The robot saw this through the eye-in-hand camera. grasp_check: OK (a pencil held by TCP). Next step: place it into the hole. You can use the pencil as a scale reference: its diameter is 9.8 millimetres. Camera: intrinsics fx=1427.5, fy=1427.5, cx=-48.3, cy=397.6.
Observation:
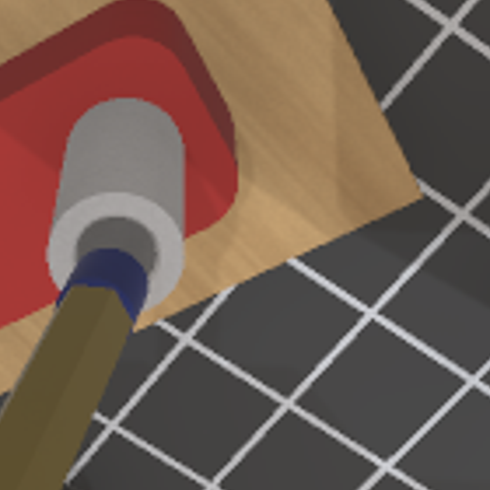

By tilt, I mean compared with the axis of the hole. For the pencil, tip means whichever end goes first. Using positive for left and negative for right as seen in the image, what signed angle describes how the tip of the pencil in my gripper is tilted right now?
-9°
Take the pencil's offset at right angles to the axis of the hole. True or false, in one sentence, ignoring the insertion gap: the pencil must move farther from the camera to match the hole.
True, it must move farther from the camera.
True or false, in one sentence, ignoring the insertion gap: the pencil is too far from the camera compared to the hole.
False, it is not too far from the camera.
